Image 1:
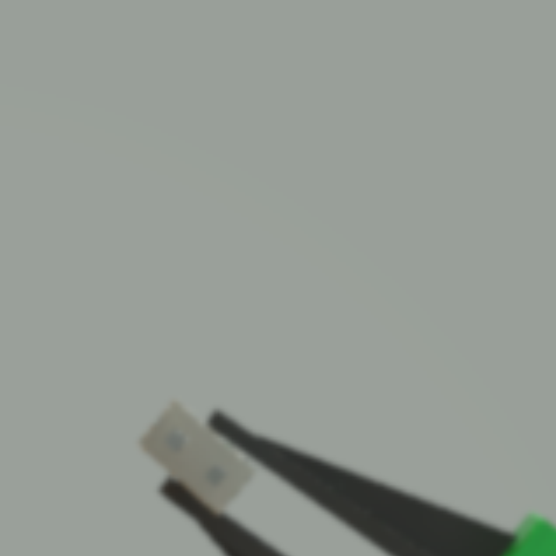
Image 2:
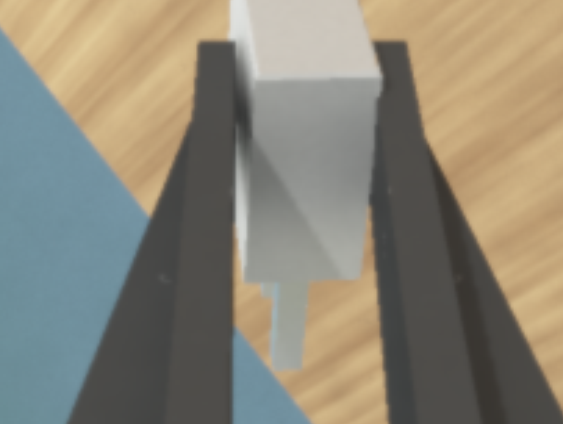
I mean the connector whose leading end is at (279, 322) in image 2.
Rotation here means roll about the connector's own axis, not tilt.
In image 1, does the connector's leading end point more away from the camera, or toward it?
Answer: toward
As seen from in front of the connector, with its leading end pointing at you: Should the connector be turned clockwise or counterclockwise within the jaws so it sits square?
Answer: counterclockwise
